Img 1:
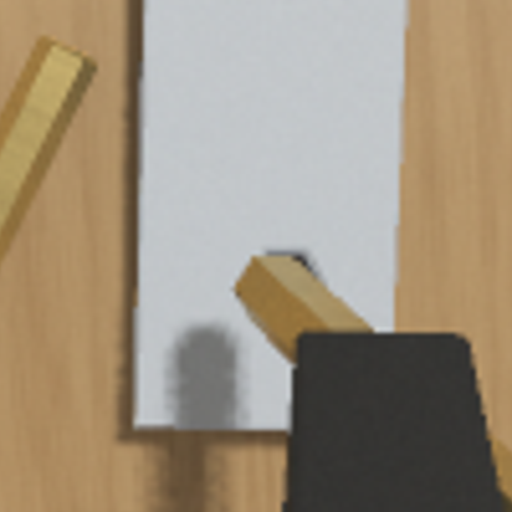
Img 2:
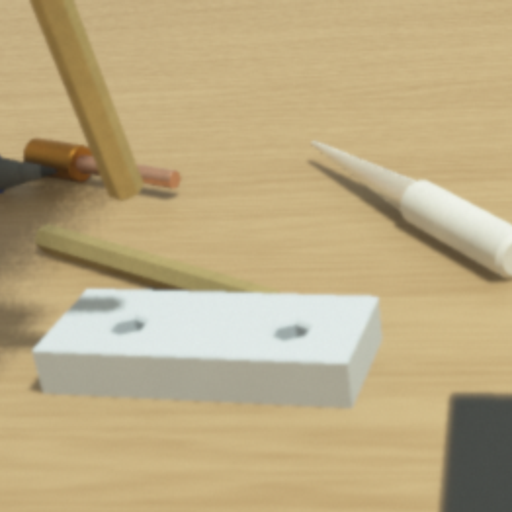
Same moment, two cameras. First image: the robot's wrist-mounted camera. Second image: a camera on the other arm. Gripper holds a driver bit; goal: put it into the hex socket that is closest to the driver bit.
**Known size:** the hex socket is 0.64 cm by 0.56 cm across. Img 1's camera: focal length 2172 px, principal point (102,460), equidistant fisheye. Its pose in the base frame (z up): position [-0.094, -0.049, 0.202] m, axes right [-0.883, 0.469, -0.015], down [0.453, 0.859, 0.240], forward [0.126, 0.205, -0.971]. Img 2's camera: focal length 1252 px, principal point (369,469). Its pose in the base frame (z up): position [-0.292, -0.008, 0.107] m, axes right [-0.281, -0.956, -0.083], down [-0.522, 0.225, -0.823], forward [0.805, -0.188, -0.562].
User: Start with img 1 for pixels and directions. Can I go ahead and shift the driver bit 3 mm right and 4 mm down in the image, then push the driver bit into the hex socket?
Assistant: Not yet. Swing the driver bit's back end 11° left and 5° up in the image, pivoting on its leading end. Then make that move, and guide it straight in.
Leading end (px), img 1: (268,286)
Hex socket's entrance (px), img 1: (285,285)
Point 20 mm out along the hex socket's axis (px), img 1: (302,324)
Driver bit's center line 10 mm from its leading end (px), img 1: (302,319)
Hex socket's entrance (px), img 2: (127,324)
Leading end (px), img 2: (127,192)
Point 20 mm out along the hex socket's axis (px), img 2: (104,217)
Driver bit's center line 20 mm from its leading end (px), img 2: (83,82)
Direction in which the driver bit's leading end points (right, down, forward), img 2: [0.20, 0.70, 0.69]
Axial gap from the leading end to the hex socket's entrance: 23 mm
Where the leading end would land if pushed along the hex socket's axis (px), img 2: (152,316)
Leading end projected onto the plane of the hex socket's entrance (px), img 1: (253,245)
